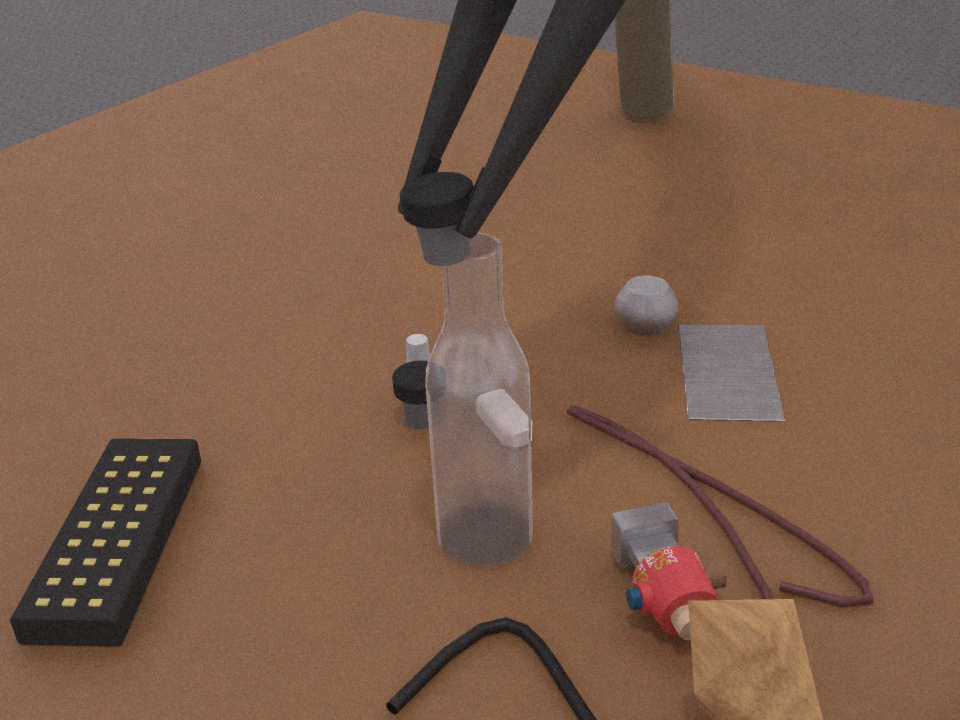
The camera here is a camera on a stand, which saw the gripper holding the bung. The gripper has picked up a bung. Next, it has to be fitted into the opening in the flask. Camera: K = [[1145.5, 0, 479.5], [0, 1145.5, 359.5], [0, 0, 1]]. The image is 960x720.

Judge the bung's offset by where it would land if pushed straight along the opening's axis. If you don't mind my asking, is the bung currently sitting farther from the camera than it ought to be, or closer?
closer
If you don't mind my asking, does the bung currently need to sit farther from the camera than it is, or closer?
farther
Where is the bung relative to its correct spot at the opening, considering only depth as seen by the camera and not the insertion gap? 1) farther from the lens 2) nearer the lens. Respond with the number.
2
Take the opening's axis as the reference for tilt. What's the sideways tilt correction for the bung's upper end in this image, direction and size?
Right, 6°
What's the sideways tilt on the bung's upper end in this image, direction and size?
Left, 6°
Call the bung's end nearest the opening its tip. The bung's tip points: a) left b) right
b
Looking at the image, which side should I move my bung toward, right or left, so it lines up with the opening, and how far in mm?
Right, 9.2 mm
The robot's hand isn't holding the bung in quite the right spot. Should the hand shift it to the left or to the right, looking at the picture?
It should shift it to the right.
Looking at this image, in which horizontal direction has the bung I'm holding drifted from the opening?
To the left.
